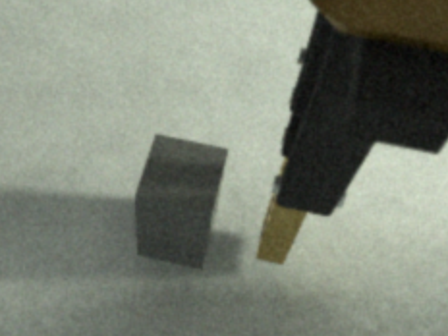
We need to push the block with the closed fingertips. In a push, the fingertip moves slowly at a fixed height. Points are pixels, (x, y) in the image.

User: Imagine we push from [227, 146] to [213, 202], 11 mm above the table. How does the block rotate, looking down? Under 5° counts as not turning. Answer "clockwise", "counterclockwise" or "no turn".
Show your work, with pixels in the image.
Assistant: In the image, it goes mostly down.
The center of mass is at [180, 205]. Projected to the push's height, it's at [179, 218].
The push's line passes right of the center of mass.
Pushing down, right of the center of mass, turns it clockwise.
Answer: clockwise
